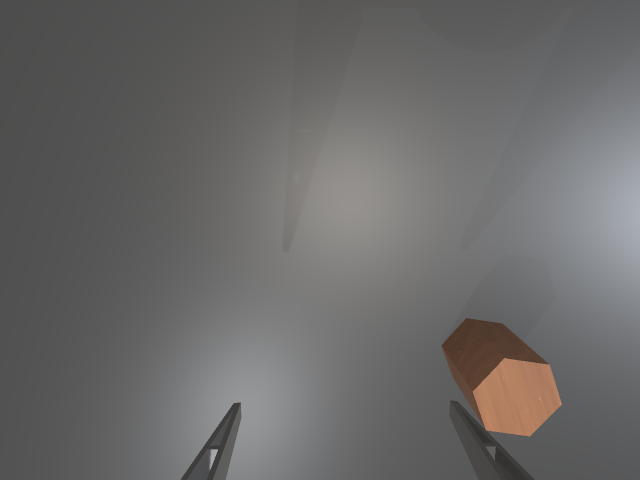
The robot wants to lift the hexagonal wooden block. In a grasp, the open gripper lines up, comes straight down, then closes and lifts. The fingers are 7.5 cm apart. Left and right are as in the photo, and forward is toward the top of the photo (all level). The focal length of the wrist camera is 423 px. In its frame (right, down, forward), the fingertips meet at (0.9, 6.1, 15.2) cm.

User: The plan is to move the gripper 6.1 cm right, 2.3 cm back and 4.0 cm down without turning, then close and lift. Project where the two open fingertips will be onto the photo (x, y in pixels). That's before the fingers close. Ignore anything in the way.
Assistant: (390, 404) and (551, 403)

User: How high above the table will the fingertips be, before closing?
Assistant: 2.2 cm

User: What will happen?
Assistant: It slips out as the fingers close.

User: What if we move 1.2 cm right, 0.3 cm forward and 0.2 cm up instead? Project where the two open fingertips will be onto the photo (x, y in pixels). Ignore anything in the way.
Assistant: (273, 403) and (485, 401)

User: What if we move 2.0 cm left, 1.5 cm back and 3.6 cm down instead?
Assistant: (211, 393) and (378, 392)
